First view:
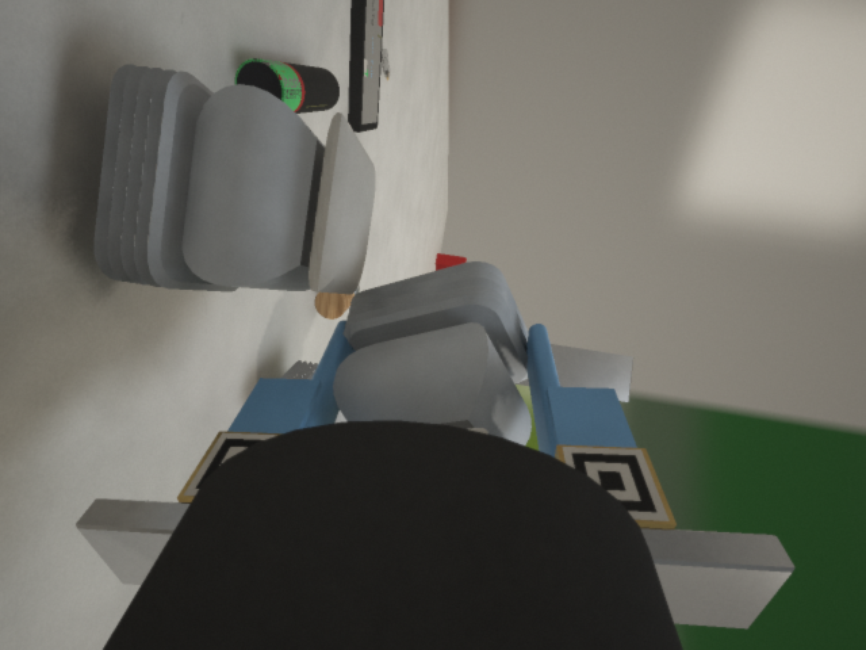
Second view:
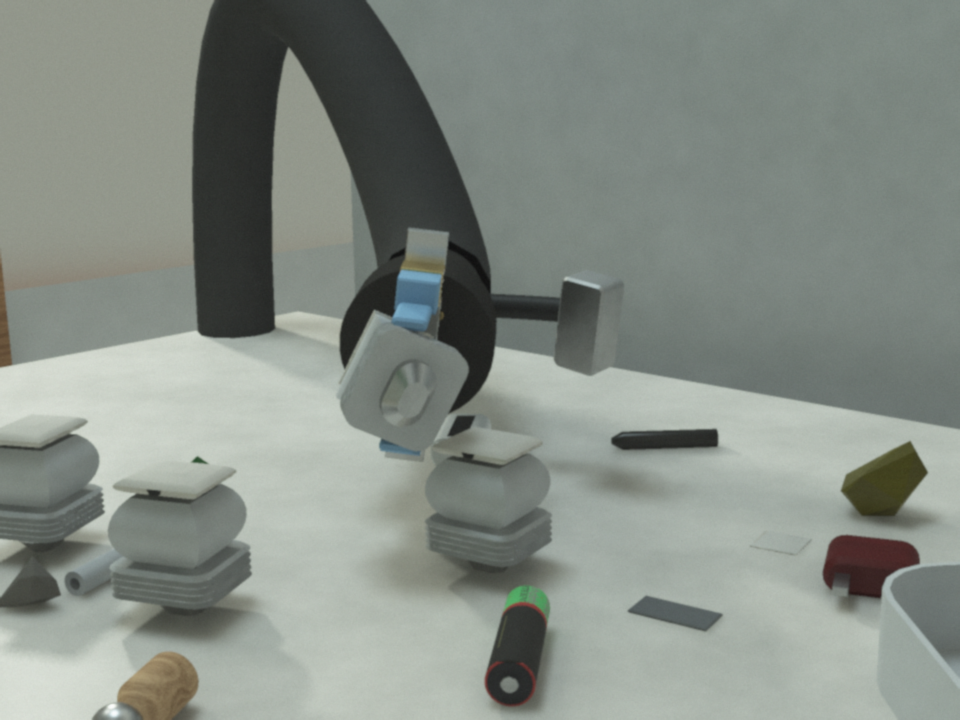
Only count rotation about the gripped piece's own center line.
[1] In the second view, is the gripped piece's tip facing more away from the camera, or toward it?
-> toward
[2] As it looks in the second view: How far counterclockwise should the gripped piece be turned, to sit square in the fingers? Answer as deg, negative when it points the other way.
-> +21
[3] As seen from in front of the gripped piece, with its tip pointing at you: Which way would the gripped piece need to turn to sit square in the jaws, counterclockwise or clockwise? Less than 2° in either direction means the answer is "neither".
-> counterclockwise
